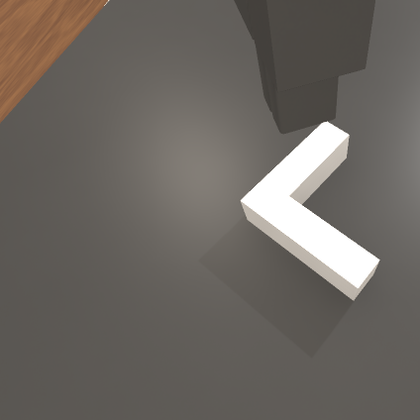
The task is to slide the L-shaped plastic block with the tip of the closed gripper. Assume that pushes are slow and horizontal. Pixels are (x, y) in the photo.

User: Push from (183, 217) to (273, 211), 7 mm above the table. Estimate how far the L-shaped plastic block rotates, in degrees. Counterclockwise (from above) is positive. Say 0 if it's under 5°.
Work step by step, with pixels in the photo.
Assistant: In the photo, it goes mostly right.
The center of mass is at (307, 206). Projected to the push's height, it's at (308, 210).
The push's line passes through the center of mass.
Pushing right, through the center of mass, slides it with almost no turn.
Answer: 0
